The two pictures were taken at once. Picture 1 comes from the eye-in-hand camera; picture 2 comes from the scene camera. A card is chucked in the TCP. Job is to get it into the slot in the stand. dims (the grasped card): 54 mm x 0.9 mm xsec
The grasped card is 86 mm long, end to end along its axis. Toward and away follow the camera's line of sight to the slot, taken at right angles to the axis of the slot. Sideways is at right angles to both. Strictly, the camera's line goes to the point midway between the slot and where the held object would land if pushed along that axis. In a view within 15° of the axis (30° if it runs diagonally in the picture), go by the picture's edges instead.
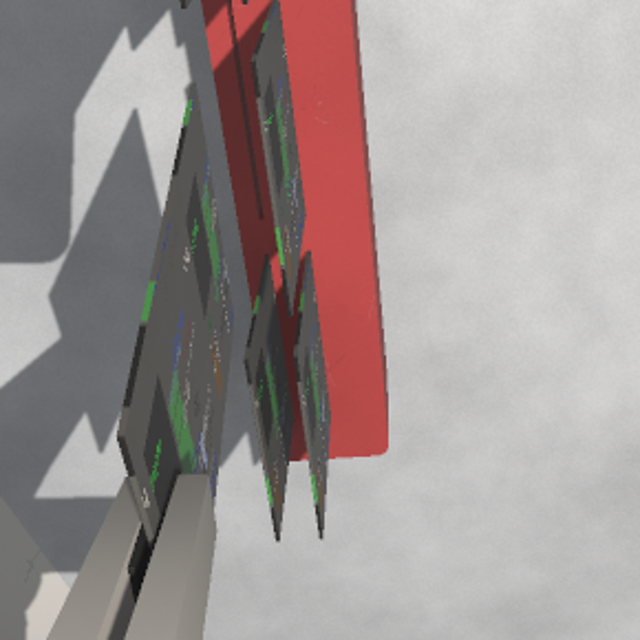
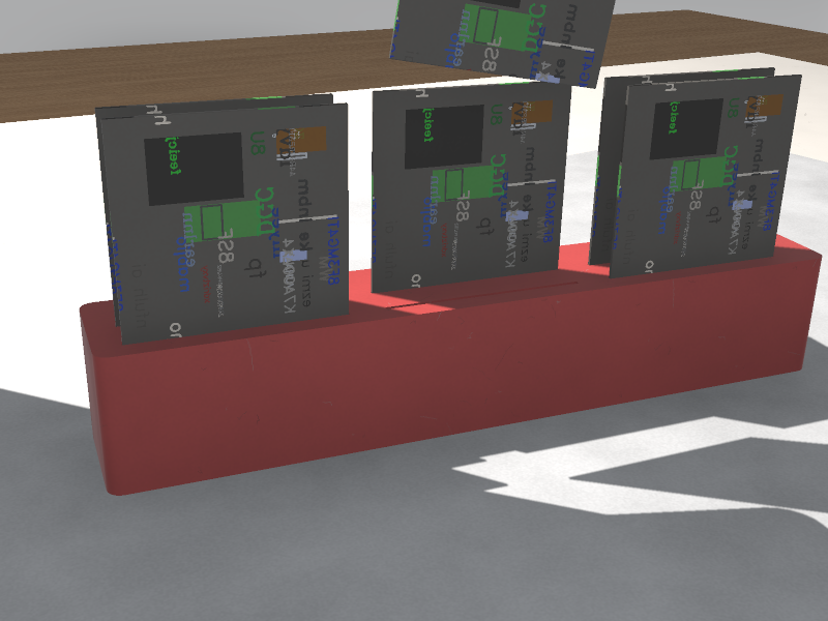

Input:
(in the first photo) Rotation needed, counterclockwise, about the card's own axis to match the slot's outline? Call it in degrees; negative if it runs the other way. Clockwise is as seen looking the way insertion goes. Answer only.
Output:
3
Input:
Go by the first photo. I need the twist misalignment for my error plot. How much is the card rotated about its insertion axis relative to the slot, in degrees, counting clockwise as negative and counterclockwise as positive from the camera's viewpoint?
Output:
-3°
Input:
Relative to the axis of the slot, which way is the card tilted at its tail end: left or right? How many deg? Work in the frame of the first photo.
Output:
right, 5 degrees
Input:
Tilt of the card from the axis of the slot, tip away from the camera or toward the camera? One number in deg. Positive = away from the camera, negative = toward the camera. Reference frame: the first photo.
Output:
-8
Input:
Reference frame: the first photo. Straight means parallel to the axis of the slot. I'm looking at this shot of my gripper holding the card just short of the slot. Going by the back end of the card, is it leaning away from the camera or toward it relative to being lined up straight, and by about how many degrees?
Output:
Away from the camera, 8°
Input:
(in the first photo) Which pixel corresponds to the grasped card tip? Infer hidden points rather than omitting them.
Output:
(214, 211)
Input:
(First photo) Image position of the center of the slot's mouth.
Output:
(245, 115)
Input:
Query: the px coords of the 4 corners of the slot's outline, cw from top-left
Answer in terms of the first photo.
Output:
(226, 3), (231, 3), (263, 215), (258, 215)
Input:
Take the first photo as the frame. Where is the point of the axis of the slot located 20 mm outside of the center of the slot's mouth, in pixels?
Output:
(236, 145)
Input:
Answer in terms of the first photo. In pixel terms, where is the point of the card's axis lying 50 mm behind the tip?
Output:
(188, 389)
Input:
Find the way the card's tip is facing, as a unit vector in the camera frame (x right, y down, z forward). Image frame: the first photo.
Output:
[-0.06, -0.69, 0.72]
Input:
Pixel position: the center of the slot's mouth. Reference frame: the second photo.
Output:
(485, 294)
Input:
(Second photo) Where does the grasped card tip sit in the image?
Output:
(496, 74)
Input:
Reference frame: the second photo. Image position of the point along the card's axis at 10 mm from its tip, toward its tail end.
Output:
(504, 31)
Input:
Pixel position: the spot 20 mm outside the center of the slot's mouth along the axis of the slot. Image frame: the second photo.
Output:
(488, 220)
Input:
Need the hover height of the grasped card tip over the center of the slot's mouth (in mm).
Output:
56.2 mm
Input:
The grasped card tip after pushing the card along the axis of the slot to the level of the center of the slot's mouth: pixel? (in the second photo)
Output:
(485, 294)
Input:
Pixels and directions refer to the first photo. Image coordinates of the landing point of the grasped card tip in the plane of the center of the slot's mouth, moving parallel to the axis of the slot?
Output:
(245, 116)
